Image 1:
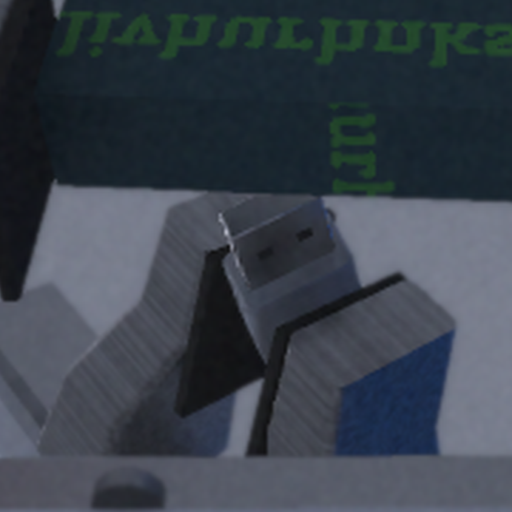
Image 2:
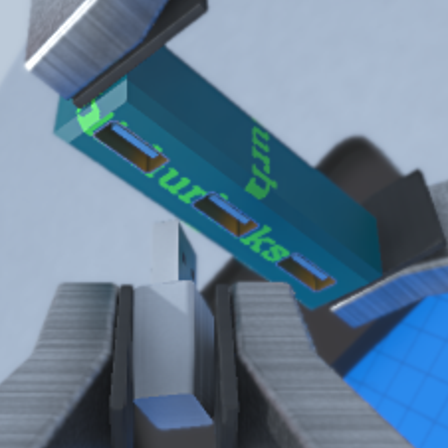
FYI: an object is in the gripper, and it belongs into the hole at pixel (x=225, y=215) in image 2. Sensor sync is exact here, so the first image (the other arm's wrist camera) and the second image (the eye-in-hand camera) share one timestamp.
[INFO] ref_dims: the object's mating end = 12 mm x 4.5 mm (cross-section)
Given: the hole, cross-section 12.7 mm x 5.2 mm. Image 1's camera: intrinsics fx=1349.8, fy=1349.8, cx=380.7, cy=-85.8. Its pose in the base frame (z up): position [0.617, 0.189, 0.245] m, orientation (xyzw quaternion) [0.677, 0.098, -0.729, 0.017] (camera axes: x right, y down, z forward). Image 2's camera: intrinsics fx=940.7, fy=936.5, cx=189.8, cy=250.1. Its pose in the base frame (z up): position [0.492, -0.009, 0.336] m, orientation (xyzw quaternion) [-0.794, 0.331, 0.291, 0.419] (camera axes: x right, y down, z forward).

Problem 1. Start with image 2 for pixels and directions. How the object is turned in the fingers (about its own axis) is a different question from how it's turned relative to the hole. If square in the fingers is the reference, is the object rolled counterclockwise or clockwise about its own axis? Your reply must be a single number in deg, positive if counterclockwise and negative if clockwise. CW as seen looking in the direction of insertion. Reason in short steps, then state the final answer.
Across its tip, its midline runs from (162, 240) to (188, 236)
Square in the fingers, that would run from (161, 238) to (188, 238)
So it's rolled about 16° counterclockwise
Answer: 16
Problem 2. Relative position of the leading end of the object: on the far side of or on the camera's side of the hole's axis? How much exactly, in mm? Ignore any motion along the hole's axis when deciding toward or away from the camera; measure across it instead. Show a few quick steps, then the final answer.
Image 2: tip at (175, 238), hole at (225, 215)
Image 1: tip at (269, 204), hole at (366, 144)
Let g be the gap along the axis, d the offset away from image 2's camera, and s the offset to the right in image 2
s ≈ -8.7 mm
In image 2 it looks 4.0 mm out along the axis: 0.77 g + 0.64 d + 0.02 s = 4.0
In image 1 it looks 6.8 mm out along the axis: 0.65 g - 0.49 d + 0.59 s = 6.8
Solving: g = 12.2 mm, d = -8.2 mm
Answer: Camera's side, 8.2 mm
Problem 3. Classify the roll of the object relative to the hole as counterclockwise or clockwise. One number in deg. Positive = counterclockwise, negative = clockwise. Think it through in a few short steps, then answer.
Across its tip, its midline runs from (162, 240) to (188, 236)
Matched to the hole, that would run from (165, 243) to (184, 233)
So it's rolled about 29° clockwise
Answer: -29
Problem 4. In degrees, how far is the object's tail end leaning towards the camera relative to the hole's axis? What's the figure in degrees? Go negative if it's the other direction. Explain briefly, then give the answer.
If it were straight, the object would be seen about 52° from end-on
It's seen about 59° from end-on
Its tail end leans 59 - 52 = 7° away from the camera, so its tip points towards the camera
Answer: -7
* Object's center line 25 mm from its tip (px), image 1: (304, 311)
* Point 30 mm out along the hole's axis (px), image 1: (369, 297)
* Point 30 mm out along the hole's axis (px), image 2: (224, 357)
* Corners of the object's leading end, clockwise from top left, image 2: (151, 222), (178, 218), (197, 254), (172, 257)
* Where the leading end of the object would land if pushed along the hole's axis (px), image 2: (177, 183)
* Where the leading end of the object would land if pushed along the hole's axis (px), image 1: (263, 137)
